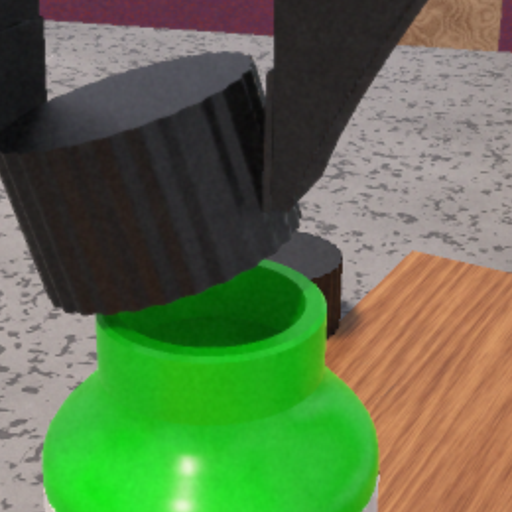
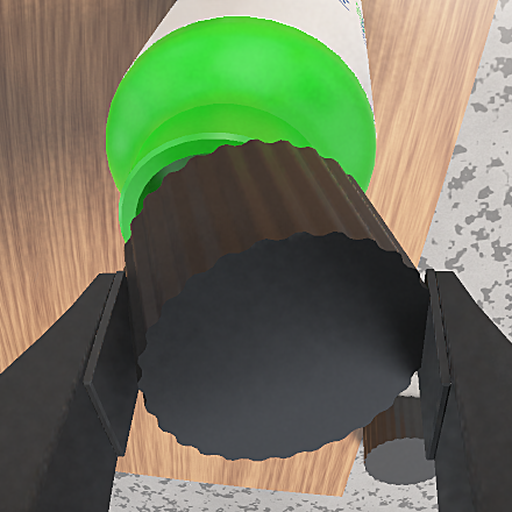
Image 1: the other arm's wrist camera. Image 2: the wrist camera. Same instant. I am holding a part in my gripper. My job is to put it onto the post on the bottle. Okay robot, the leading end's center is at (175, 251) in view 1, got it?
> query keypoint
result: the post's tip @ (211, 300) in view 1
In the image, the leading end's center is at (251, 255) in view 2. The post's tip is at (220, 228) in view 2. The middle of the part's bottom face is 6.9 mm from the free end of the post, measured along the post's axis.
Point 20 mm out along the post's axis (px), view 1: (210, 172)
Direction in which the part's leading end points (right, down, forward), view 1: [0.27, 0.89, 0.36]
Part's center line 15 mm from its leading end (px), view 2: (275, 319)
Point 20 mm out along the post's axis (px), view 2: (201, 315)
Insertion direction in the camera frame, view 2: [0.00, -0.71, 0.71]
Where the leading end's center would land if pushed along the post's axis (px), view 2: (255, 228)
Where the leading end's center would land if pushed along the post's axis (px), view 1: (176, 294)

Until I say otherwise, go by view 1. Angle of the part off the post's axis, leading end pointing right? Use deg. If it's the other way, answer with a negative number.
+17

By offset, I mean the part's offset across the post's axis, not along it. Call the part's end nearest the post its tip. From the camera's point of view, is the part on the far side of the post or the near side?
The far side

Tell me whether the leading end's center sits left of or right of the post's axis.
Left

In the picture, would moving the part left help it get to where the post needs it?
No

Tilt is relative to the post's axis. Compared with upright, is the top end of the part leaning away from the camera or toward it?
away

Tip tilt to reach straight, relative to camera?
5° away from the camera.

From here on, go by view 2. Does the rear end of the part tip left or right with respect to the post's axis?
Right

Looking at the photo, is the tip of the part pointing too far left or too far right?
It's pointing too far left.
